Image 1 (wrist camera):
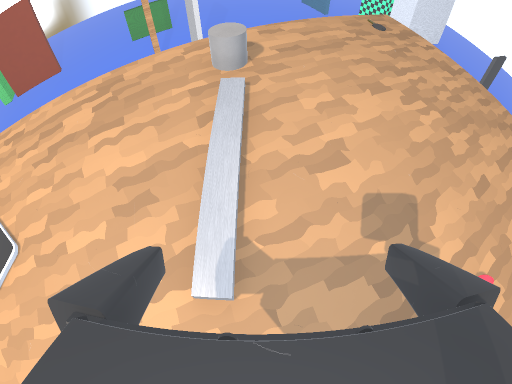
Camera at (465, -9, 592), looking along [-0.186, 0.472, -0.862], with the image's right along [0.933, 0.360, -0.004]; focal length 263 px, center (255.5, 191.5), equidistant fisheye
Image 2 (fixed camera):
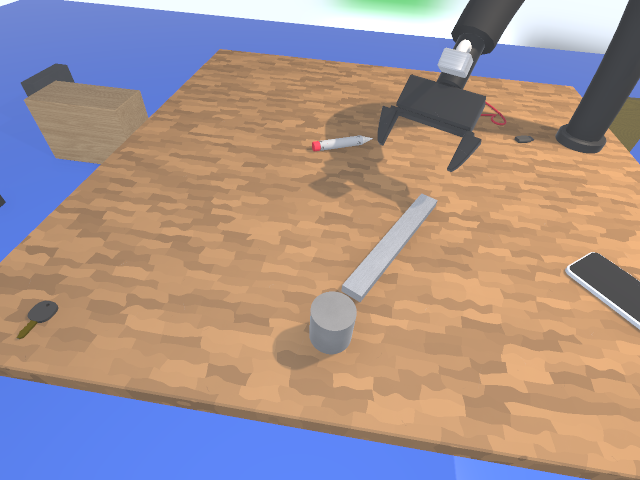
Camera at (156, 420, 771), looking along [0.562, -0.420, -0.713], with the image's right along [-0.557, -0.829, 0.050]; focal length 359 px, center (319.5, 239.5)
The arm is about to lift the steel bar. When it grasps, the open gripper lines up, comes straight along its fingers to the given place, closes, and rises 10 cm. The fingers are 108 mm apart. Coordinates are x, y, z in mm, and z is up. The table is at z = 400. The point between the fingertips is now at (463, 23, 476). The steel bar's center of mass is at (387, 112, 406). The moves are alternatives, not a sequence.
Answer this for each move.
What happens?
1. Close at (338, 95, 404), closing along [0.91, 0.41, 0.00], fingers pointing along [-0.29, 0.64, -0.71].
A finger hits the steel bar on the way in.
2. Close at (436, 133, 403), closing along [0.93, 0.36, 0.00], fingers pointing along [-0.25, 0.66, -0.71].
A finger hits the steel bar on the way in.
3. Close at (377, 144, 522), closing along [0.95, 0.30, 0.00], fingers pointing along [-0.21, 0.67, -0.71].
The fingers miss it, and close on air.
